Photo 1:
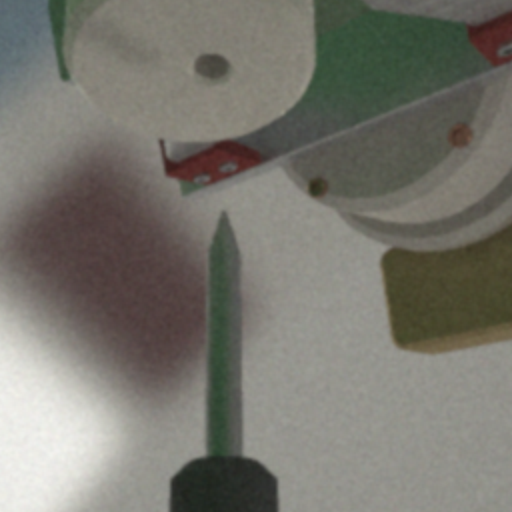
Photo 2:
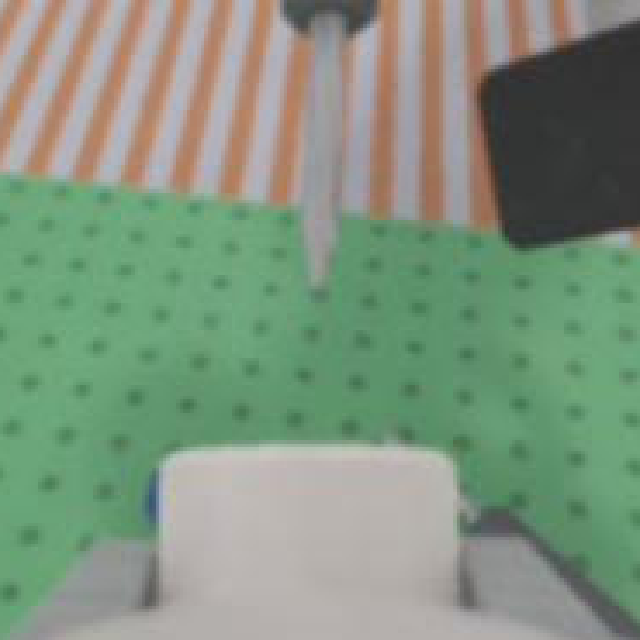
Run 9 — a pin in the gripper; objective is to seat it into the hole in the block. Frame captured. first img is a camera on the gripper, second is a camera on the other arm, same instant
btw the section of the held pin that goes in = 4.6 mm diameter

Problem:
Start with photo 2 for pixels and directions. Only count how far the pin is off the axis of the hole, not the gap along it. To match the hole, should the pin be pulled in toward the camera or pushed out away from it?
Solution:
Pushed out
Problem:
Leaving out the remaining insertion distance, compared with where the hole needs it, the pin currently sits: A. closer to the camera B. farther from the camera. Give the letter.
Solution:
A
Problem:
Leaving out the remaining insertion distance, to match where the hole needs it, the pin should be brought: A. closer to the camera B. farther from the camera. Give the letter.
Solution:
B
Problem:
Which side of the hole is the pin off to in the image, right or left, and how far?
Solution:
Left, 1.5 mm
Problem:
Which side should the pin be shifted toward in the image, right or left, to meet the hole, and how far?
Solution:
Right, 1.5 mm
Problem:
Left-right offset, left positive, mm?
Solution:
1.5 mm
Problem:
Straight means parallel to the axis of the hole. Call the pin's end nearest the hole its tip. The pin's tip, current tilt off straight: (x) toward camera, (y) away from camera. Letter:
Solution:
x
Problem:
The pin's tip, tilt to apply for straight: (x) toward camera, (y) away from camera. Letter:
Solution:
y
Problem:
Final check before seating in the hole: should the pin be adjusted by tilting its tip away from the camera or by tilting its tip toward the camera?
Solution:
It should be adjusted by tilting its tip 3° away from the camera.
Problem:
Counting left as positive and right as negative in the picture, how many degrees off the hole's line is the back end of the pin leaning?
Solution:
-3°
